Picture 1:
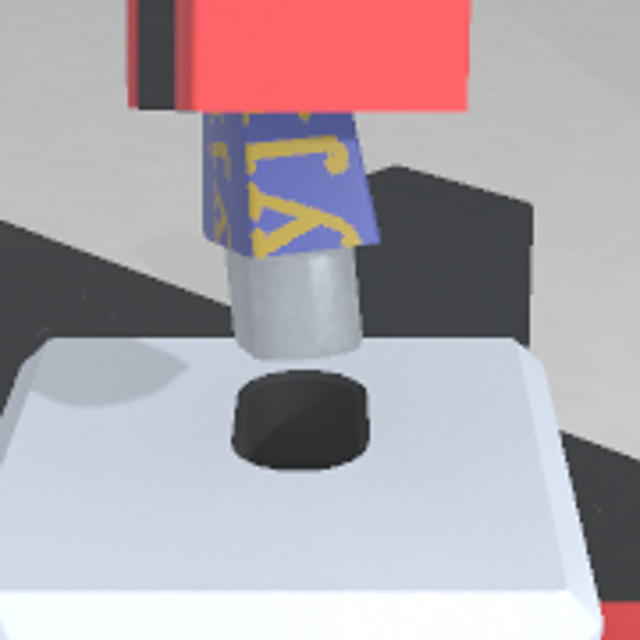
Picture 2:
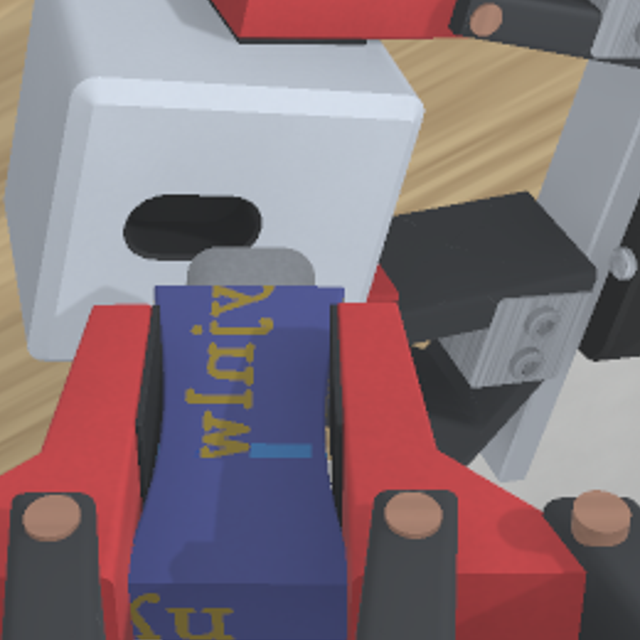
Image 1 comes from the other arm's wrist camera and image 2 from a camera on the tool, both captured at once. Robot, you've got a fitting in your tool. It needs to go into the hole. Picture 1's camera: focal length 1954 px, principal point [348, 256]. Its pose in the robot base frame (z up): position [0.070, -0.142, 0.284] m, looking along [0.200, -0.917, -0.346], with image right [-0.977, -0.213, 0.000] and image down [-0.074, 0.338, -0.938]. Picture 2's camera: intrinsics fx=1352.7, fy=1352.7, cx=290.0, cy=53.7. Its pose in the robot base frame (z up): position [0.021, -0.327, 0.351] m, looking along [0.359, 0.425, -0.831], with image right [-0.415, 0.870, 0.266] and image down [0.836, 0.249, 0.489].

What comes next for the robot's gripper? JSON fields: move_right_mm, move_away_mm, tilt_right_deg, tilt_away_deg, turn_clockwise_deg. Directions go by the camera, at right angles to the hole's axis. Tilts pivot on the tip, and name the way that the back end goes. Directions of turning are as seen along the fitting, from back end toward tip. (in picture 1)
{"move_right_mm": 0.2, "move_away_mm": 5.2, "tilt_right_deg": 5, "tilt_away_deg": -15, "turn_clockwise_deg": 13}
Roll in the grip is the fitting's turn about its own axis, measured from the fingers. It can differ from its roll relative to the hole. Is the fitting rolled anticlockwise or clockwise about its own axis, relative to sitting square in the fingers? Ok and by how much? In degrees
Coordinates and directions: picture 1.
clockwise, 1°
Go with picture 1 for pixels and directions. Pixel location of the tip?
[297, 345]
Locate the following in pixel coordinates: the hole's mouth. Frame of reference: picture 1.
[301, 417]
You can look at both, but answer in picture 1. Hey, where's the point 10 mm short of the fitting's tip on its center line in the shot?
[281, 197]
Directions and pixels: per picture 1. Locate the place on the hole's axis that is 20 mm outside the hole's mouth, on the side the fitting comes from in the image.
[299, 146]
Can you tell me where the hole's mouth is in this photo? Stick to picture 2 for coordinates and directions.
[193, 228]
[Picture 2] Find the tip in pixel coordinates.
[251, 270]
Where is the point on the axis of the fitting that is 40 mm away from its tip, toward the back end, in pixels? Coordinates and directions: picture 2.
[238, 571]
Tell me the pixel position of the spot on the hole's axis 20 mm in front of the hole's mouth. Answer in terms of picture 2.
[233, 341]
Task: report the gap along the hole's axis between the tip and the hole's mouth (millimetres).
7.7 mm
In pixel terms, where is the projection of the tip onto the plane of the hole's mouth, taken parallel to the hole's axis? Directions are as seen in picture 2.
[235, 229]
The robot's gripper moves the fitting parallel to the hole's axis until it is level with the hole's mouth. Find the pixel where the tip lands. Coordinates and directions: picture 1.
[298, 450]
